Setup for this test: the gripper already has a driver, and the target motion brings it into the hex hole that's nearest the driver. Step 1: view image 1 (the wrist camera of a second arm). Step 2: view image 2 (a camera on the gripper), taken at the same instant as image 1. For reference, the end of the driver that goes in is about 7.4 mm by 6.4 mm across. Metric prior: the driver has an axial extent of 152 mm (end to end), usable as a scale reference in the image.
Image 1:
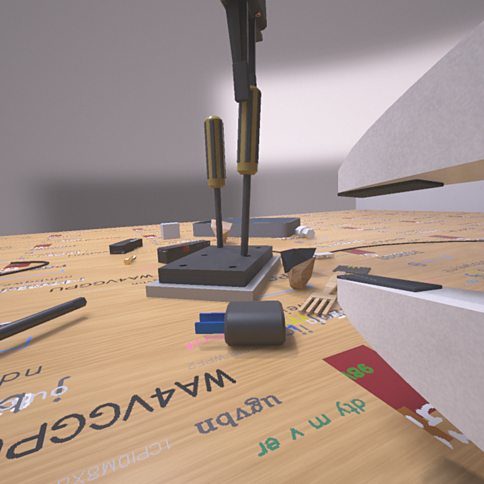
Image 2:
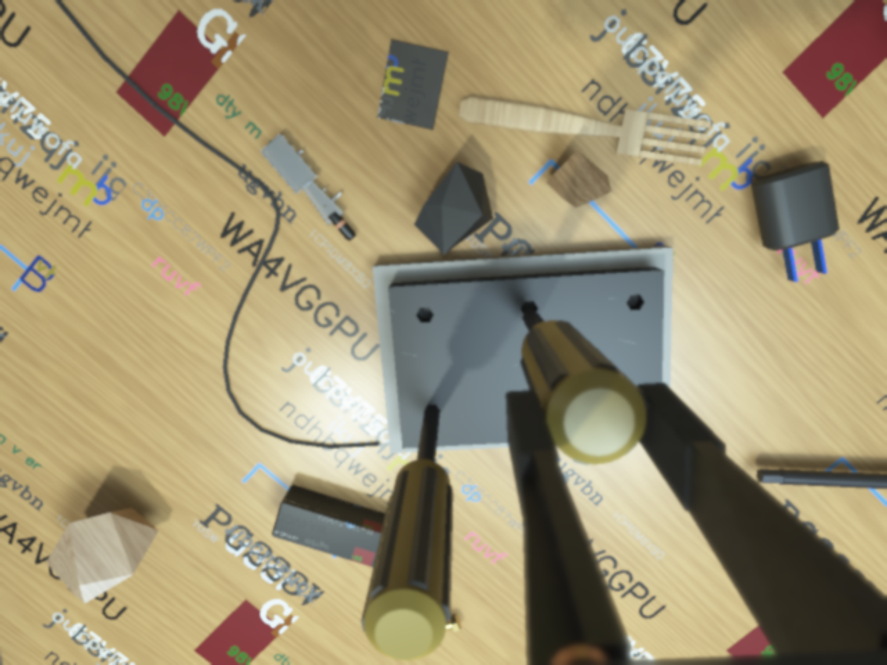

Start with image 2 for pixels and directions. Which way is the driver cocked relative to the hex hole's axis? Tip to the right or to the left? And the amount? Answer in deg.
1° right
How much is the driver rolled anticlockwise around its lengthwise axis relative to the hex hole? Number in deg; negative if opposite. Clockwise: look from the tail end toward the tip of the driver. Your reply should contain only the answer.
6
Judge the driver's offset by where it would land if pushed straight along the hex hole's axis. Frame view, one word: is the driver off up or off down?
down
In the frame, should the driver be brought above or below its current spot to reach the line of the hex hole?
Above
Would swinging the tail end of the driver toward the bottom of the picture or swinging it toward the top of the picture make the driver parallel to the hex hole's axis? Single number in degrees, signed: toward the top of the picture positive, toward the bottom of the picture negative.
-4
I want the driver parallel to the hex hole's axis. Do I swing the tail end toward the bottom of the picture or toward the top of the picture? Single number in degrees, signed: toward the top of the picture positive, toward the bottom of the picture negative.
-4
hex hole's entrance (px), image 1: (247, 255)
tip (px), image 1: (244, 255)
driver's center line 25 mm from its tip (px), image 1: (245, 229)
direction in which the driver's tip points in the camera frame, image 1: [-0.04, 0.99, 0.15]
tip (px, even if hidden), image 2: (530, 316)
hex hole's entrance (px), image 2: (529, 308)
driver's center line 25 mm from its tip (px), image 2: (535, 324)
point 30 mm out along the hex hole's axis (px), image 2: (537, 323)
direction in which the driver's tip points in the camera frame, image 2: [0.05, -0.16, 0.99]
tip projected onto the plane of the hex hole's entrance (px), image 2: (530, 316)
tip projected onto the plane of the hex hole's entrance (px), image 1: (244, 255)
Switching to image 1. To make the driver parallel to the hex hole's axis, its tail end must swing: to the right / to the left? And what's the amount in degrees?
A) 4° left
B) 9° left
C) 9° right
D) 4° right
A
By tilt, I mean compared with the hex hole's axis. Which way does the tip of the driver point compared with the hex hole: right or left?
Left
